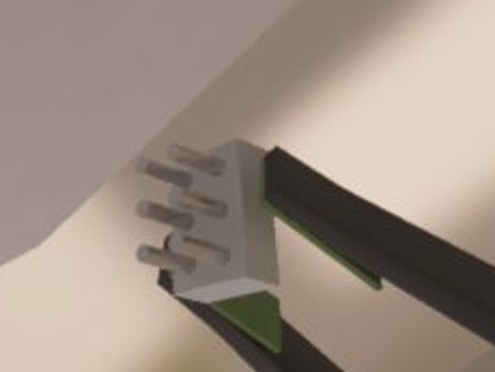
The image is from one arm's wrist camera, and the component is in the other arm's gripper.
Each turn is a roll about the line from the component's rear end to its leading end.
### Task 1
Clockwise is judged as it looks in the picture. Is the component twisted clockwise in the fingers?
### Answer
yes
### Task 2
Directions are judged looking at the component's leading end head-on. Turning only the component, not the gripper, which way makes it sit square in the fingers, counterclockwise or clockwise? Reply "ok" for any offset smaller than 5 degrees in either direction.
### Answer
counterclockwise
